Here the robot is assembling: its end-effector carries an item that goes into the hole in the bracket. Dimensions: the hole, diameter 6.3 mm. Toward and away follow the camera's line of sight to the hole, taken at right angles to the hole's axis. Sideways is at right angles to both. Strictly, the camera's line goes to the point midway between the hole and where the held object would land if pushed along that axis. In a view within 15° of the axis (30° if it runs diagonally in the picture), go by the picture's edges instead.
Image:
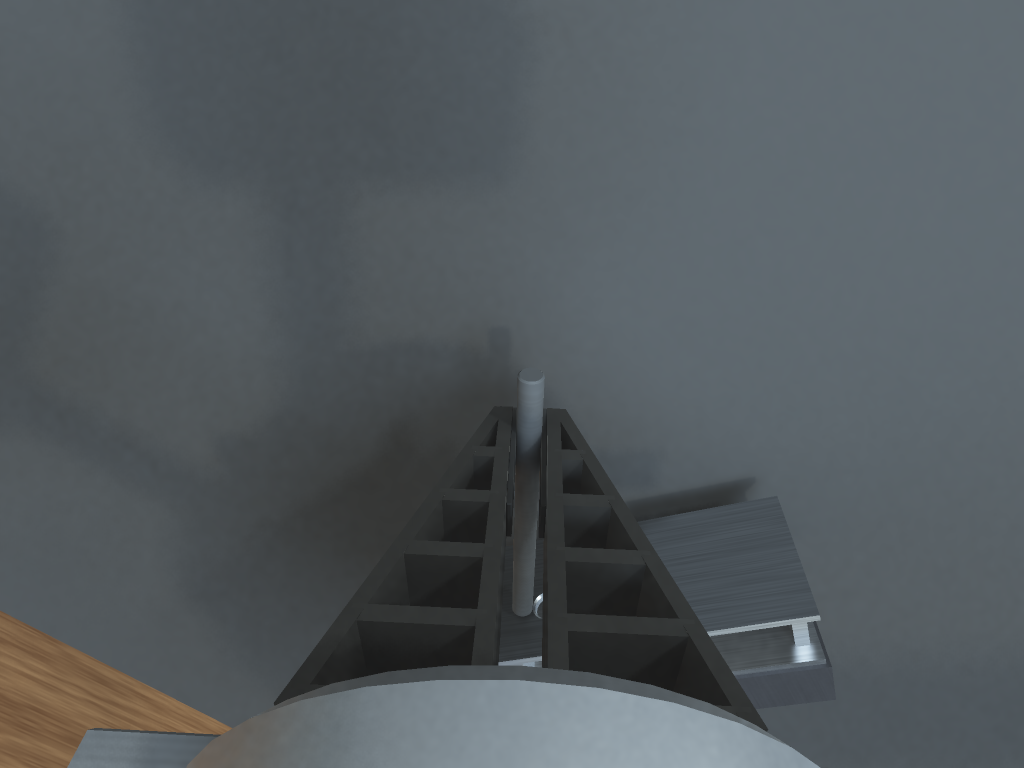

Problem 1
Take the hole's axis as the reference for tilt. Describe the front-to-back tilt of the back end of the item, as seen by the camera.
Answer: Leaning toward the camera
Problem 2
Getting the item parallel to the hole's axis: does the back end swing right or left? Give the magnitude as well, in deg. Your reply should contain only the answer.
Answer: 18° left
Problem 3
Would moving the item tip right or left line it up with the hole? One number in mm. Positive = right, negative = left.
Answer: 5.5
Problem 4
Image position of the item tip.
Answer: x=522, y=608
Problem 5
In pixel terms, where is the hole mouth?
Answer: x=548, y=605
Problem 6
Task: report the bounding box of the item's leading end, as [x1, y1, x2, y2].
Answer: [512, 599, 532, 617]
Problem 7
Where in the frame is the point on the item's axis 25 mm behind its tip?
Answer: x=525, y=535
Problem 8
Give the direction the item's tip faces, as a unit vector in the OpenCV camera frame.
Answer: [-0.01, 0.80, 0.60]
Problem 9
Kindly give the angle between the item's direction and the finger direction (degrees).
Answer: 90
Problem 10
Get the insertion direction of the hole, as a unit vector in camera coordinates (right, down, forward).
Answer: [0.33, 0.77, 0.55]
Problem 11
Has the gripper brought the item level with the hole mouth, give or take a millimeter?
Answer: Yes
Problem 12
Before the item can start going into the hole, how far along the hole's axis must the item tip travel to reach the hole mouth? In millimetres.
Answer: 0.8 mm
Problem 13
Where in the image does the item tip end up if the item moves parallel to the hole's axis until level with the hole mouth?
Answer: x=523, y=610
